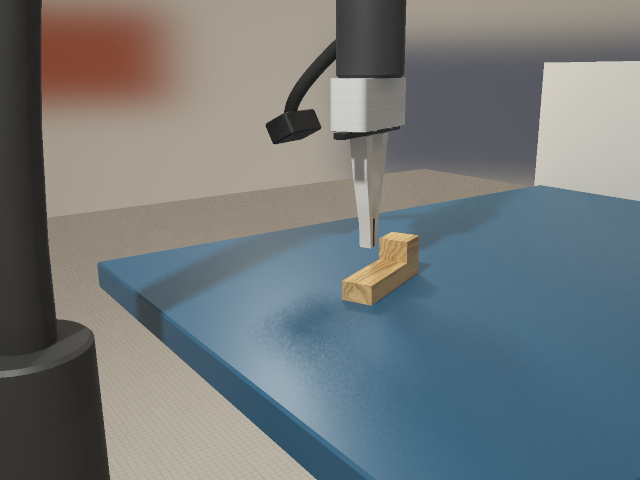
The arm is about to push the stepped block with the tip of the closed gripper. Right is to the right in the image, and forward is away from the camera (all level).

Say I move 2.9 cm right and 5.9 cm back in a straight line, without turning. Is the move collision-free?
No
